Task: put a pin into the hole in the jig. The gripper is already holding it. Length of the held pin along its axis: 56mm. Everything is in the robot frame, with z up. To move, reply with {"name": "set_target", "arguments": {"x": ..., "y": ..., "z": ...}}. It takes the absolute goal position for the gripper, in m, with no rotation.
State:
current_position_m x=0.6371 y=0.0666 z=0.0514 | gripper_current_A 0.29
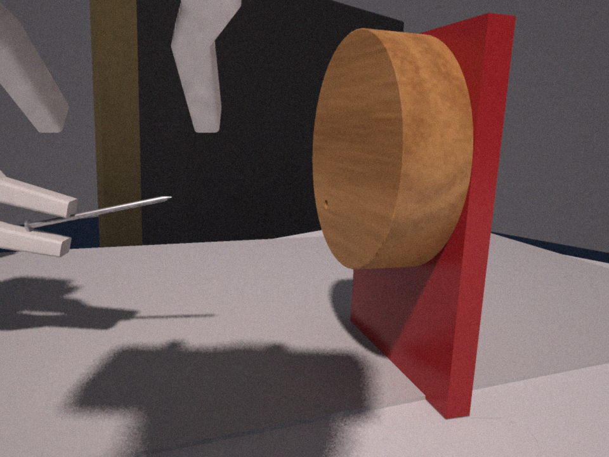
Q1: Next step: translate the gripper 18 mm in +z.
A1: {"name": "set_target", "arguments": {"x": 0.6371, "y": 0.0666, "z": 0.0694}}
